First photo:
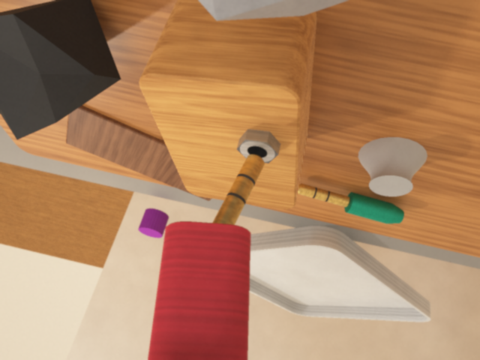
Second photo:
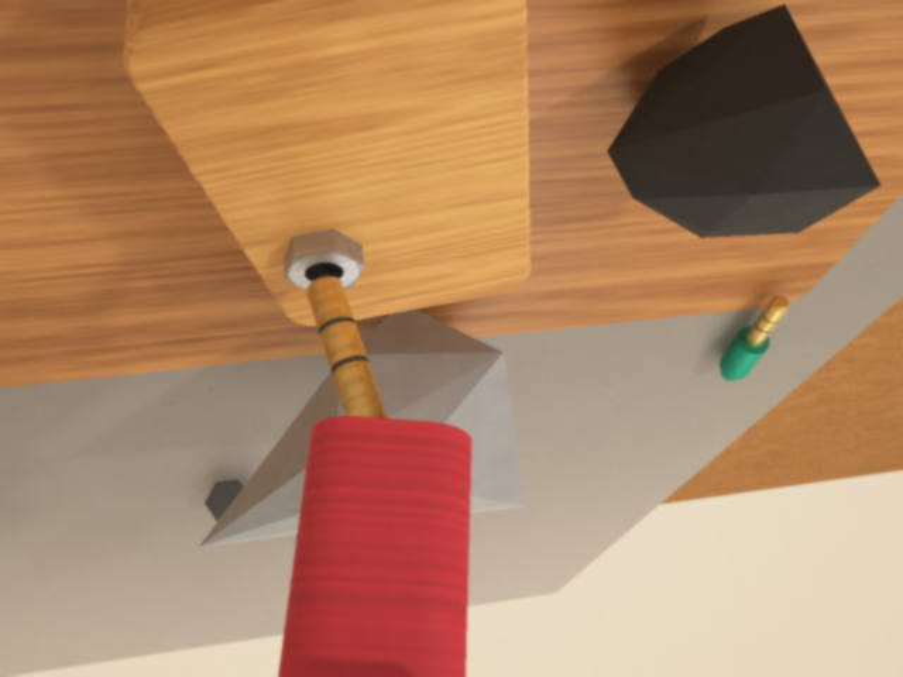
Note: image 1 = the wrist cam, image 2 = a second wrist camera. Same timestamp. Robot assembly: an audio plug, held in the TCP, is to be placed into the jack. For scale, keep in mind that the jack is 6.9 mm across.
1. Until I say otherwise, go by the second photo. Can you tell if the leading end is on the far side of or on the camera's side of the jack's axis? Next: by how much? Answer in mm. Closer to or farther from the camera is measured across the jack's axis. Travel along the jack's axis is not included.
0 mm
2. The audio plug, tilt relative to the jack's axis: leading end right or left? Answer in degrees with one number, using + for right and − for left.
-12
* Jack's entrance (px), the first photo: (257, 151)
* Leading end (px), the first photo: (256, 158)
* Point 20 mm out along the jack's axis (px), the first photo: (244, 204)
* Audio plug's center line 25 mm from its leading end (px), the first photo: (224, 221)
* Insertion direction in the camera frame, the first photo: [0.22, -0.85, 0.48]
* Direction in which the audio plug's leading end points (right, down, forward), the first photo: [0.41, -0.78, 0.47]
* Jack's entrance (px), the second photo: (324, 272)
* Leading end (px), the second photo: (322, 283)
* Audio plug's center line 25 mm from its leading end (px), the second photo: (364, 411)
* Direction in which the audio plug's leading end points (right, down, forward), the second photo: [-0.34, -0.85, 0.40]
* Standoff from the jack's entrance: 2 mm
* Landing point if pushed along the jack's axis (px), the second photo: (321, 271)
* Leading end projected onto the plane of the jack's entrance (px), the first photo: (258, 152)
